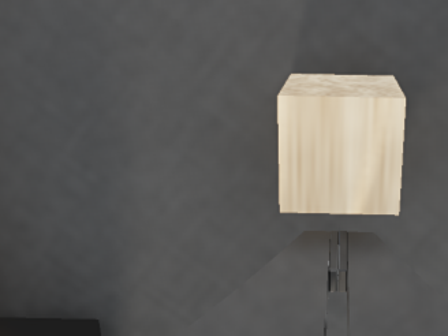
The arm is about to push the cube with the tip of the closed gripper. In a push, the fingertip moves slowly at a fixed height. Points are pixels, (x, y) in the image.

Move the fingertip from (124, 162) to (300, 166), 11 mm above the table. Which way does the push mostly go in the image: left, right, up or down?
right

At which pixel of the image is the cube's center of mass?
(340, 138)

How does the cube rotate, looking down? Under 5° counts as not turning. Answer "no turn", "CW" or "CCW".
CCW
